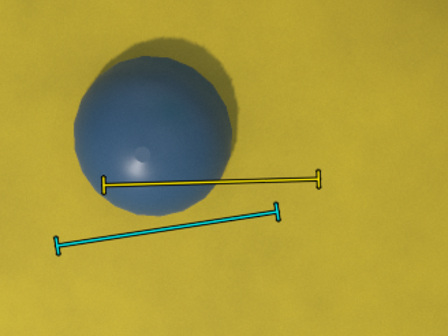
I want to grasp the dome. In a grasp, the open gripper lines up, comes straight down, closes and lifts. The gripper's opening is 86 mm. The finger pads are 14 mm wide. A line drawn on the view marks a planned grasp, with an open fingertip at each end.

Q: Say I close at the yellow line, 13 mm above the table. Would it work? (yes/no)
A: no
